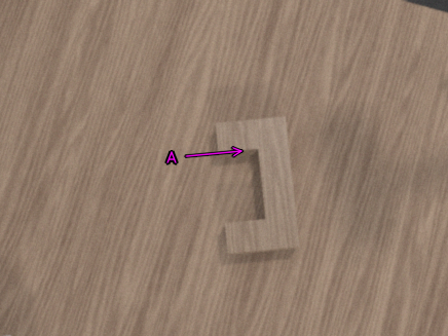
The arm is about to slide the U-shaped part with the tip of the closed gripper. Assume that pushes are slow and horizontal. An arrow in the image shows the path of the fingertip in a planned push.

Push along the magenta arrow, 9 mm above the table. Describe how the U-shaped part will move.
It slides, and turns clockwise by about 20° (seen from above).
